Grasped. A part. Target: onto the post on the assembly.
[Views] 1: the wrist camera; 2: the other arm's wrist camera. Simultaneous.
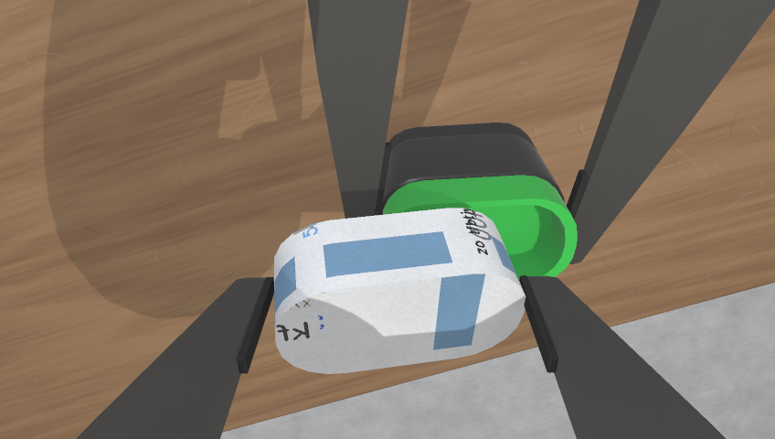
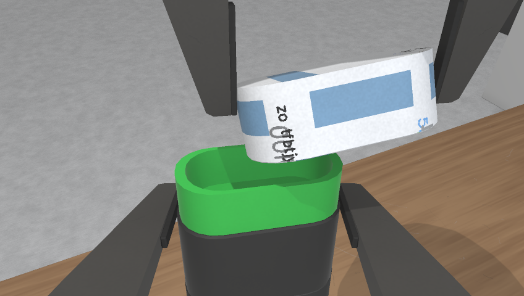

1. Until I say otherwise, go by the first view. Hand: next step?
Swing the part's tail end 7 degrees left and 16 degrees closer to the camera, pivoting on its leading end. Turn it 3 degrees counterclockwise, as seen from its tail end. Move the part 23.5 mm right and 5.3 mm farther from the camera. Then push it straight on.

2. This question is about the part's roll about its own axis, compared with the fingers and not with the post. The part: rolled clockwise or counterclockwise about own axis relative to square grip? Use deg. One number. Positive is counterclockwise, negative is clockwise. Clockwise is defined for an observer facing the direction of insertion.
-1

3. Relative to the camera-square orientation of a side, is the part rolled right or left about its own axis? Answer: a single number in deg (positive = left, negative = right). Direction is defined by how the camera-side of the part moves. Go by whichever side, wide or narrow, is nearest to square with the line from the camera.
-8

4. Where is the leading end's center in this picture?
(388, 259)

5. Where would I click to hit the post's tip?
(478, 247)

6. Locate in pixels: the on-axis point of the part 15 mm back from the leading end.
(398, 306)

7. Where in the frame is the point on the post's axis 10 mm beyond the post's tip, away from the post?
(483, 267)

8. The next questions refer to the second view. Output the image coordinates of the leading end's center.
(339, 135)

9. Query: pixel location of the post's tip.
(259, 163)

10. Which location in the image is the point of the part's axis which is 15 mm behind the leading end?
(332, 86)

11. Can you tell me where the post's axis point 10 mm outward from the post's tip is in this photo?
(259, 135)

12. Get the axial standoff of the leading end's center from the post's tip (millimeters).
9.2

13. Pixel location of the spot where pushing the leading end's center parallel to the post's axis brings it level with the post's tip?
(335, 161)

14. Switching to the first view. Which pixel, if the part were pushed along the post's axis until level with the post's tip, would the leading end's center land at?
(388, 241)

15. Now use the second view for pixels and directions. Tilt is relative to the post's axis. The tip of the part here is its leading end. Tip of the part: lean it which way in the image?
Left

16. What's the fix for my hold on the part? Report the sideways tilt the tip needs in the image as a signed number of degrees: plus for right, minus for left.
-13°

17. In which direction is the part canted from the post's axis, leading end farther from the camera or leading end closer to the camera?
closer

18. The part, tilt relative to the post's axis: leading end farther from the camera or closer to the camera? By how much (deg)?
12 degrees closer
